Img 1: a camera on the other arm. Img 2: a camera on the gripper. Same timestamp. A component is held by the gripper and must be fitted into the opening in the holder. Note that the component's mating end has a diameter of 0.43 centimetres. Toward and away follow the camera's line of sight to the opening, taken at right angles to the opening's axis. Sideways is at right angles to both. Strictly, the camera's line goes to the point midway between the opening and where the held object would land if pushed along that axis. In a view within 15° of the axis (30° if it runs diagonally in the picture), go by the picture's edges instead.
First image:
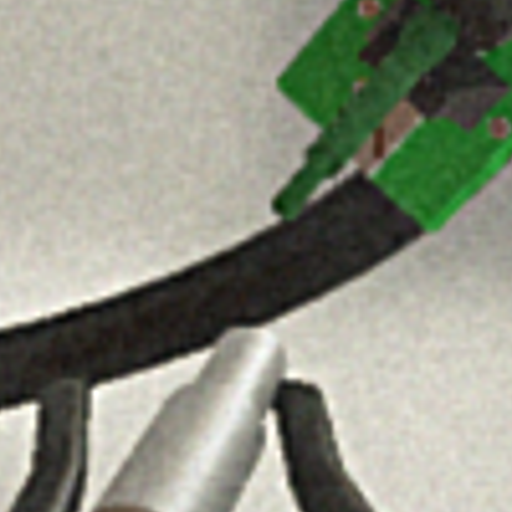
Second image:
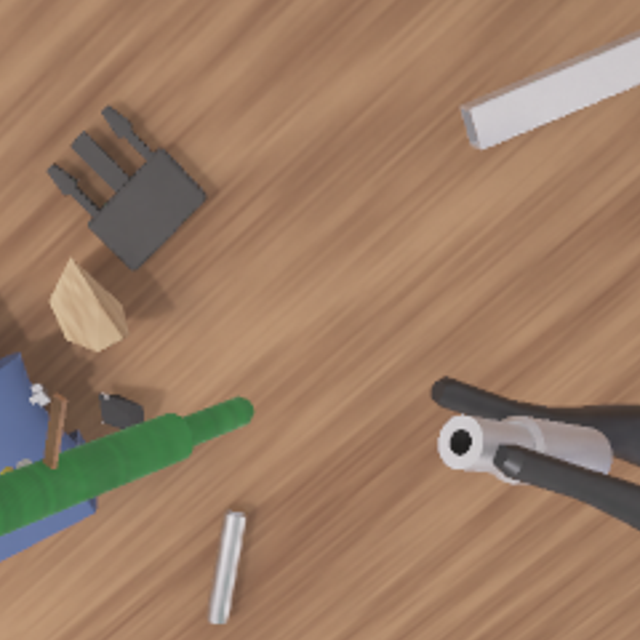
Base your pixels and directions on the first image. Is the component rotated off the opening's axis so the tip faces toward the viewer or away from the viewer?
Away
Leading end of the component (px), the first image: [280, 210]
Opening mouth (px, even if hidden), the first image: [251, 361]
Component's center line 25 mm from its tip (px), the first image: [350, 128]
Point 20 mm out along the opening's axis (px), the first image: [289, 293]
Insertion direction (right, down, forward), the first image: [-0.34, 0.39, -0.86]
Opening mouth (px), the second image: [460, 442]
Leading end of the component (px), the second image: [245, 409]
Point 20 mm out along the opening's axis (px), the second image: [384, 432]
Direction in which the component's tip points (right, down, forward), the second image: [0.62, -0.35, 0.71]
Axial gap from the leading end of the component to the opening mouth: 4.29 cm
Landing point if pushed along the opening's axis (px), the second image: [427, 433]
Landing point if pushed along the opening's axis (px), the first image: [197, 334]

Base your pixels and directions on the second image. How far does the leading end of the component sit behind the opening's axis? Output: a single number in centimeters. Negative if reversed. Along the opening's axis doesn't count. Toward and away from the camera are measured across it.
0.71

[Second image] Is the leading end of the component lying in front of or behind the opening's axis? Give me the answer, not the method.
Behind
